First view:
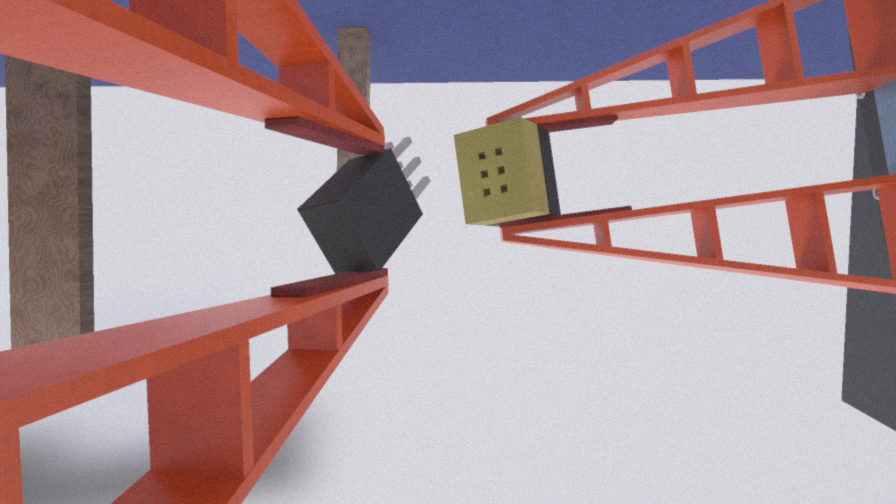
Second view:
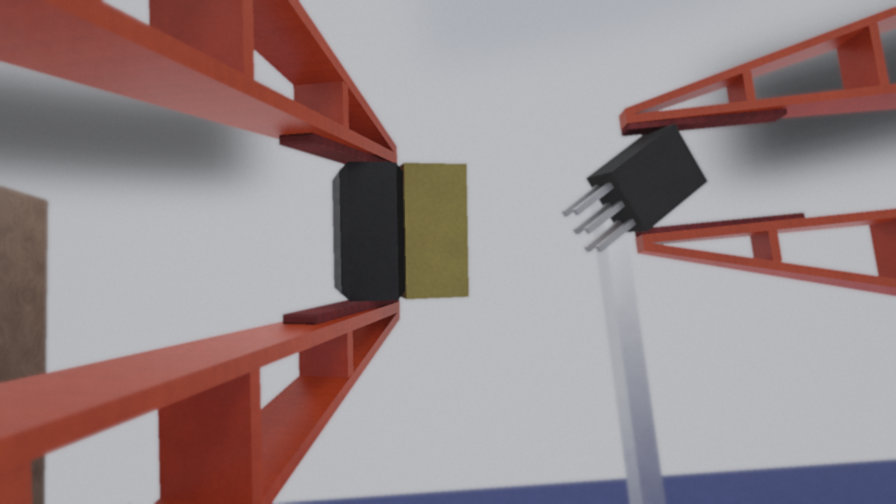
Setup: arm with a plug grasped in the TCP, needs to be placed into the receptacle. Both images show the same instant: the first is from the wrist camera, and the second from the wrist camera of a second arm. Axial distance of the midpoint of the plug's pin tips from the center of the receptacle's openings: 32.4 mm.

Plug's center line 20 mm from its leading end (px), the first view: (368, 207)
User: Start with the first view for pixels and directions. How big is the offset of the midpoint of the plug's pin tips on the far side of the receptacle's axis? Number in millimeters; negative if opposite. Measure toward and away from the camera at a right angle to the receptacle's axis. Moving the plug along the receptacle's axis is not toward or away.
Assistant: 5.9
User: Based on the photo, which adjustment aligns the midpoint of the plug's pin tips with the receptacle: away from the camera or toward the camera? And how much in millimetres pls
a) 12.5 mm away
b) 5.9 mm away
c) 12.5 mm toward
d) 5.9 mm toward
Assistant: d
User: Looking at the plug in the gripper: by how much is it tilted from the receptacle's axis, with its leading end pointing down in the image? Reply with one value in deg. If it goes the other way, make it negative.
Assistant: -32
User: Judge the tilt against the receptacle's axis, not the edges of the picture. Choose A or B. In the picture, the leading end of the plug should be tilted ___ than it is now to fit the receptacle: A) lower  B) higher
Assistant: A
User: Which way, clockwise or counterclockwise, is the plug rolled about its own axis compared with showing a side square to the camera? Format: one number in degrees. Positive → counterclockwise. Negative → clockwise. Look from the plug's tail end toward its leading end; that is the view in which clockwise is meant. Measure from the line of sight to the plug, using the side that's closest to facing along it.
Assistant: -28
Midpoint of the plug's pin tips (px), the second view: (581, 231)
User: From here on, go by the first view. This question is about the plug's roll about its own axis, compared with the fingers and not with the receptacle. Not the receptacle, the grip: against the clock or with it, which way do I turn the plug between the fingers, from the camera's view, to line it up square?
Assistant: with
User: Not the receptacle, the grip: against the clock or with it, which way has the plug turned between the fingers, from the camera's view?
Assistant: against
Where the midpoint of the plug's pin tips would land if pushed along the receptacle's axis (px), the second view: (445, 233)
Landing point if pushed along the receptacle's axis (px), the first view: (471, 176)
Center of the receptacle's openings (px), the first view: (492, 171)
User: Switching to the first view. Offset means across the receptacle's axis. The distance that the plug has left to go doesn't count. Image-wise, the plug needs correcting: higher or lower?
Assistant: Higher
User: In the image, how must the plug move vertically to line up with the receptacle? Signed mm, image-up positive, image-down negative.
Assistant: +2.5 mm
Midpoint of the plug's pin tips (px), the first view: (408, 162)
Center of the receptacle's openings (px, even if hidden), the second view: (453, 231)
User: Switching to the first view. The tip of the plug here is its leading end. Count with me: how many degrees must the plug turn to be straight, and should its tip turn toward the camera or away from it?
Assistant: 12 degrees, toward the camera.
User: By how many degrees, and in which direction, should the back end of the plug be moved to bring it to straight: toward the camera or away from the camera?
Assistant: 12°, away from the camera
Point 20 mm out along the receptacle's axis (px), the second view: (542, 230)
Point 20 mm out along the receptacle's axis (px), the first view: (458, 163)
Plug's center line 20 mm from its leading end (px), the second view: (641, 184)
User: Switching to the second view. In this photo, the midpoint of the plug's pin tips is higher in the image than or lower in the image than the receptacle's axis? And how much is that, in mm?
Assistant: 0.2 mm lower
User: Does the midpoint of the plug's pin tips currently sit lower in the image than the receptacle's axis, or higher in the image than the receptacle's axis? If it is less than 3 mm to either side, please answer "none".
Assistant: none
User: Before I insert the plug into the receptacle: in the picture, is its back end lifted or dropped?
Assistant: Lifted
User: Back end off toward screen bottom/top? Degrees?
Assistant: Toward screen top, 34°
